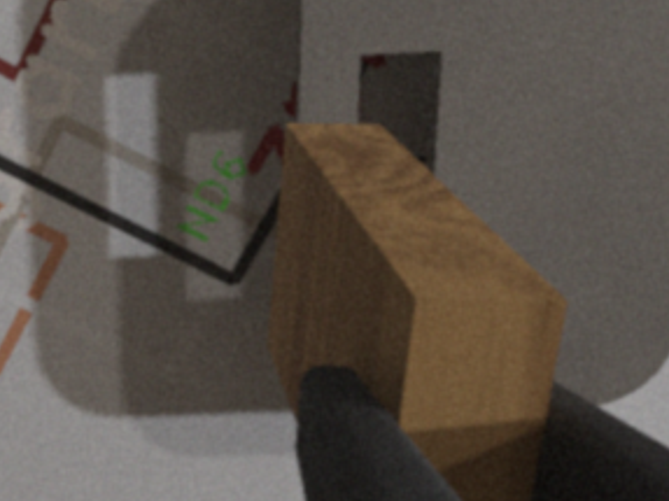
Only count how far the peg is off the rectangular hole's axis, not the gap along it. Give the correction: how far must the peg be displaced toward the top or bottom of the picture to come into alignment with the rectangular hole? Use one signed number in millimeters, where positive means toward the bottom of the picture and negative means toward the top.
-5.0 mm
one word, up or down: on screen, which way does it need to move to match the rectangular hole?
up
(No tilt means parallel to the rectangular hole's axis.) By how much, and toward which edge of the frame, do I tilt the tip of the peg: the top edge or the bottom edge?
3° toward the bottom edge
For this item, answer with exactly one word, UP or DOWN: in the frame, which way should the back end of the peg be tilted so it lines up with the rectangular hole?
UP
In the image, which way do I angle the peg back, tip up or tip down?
Tip down
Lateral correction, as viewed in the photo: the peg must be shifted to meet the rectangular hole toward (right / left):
Right
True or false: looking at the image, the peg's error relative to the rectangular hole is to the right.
False
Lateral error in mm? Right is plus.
-21.4 mm
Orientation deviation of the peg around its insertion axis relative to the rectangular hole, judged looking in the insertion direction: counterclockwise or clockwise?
clockwise
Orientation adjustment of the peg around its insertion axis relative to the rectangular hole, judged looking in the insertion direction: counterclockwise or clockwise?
counterclockwise
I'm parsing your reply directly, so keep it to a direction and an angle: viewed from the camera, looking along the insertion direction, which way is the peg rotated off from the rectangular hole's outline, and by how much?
clockwise 3°
